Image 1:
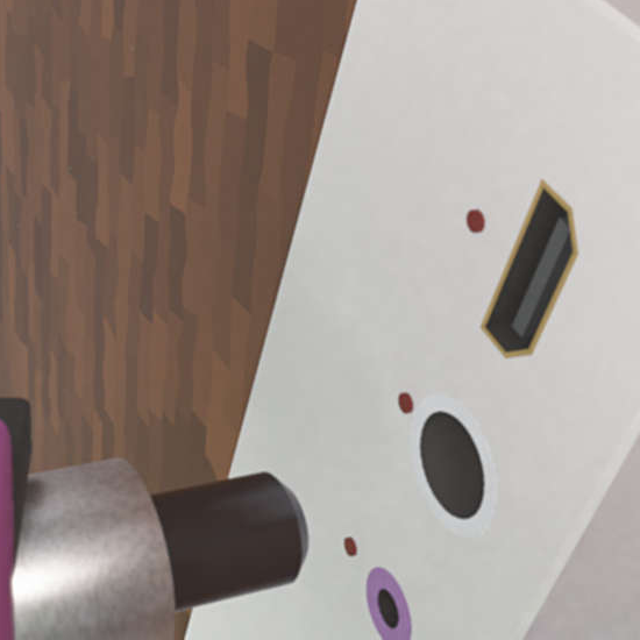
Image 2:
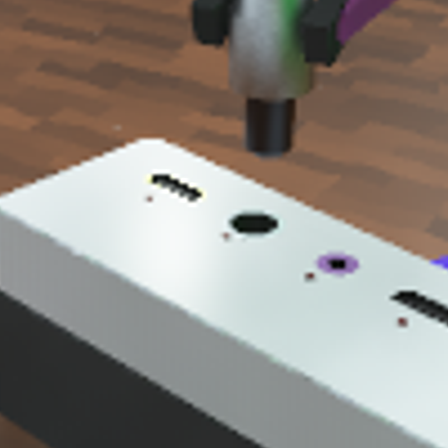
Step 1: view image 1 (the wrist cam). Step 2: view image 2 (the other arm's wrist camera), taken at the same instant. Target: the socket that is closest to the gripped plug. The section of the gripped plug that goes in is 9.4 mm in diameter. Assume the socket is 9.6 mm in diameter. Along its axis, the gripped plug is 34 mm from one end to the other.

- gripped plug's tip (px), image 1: (289, 523)
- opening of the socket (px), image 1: (451, 464)
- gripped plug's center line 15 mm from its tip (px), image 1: (123, 561)
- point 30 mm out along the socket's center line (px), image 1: (135, 533)
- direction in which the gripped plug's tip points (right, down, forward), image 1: [0.94, -0.11, 0.33]
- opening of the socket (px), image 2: (253, 223)
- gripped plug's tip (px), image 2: (268, 151)
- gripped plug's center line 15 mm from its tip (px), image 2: (271, 77)
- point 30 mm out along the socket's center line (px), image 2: (259, 80)
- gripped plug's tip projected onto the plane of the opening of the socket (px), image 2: (264, 226)
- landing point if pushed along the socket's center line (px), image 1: (449, 487)
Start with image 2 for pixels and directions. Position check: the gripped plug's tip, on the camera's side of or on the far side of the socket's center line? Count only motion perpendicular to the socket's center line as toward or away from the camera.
camera's side
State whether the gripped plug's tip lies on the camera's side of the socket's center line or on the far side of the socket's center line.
camera's side
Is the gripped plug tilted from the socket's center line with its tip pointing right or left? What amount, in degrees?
0°
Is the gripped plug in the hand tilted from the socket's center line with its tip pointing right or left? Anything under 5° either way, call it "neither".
neither
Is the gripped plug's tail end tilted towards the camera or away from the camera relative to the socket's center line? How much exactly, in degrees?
0°
